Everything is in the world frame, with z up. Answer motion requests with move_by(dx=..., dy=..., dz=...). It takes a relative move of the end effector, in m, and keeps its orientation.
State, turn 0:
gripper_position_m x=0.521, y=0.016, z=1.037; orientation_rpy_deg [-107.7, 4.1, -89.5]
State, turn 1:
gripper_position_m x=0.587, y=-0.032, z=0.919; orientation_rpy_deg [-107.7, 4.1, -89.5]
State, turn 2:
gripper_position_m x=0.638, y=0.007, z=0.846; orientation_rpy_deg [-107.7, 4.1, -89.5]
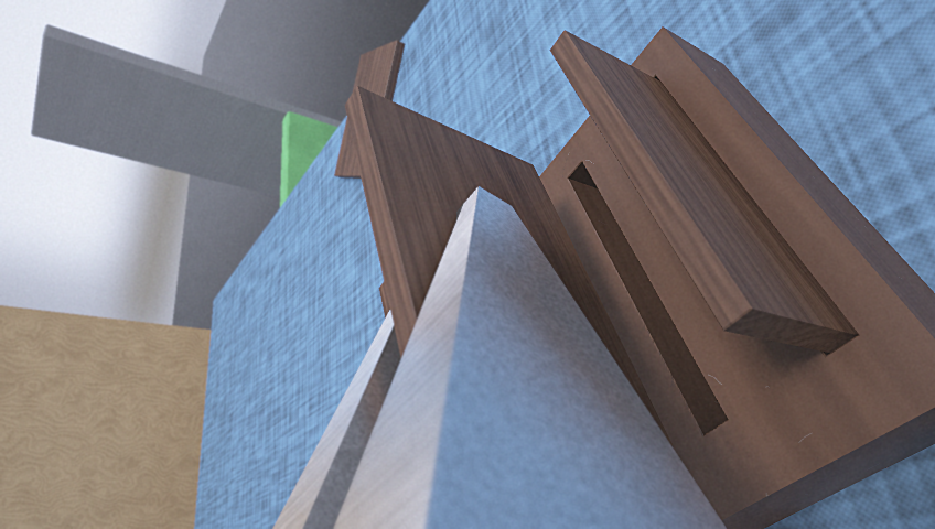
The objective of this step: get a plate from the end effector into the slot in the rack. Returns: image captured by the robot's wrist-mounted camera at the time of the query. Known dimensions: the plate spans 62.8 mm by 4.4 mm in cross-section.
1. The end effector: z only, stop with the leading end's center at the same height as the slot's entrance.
move_by(dx=0.000, dy=0.000, dz=-0.014)

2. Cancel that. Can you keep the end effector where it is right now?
move_by(dx=0.000, dy=0.000, dz=0.000)

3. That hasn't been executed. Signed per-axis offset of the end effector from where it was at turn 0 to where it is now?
x=0.117, y=-0.009, z=-0.191
